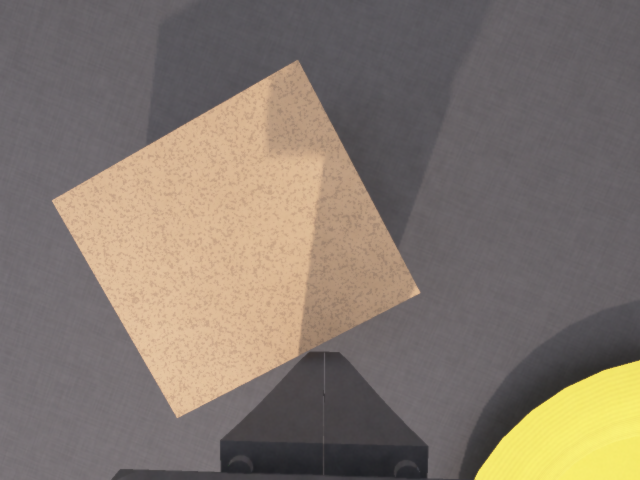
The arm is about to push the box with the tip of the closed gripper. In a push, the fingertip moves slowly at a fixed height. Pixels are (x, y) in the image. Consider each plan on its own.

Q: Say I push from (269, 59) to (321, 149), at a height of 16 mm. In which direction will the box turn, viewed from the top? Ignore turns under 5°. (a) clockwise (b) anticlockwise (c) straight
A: a

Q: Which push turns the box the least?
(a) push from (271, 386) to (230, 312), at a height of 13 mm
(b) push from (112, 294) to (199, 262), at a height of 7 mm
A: (b)

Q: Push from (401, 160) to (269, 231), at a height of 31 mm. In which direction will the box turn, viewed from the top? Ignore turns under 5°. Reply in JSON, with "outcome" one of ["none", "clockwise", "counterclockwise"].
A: {"outcome": "none"}

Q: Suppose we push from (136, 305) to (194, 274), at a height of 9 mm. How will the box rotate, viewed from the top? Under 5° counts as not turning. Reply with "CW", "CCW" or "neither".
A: neither
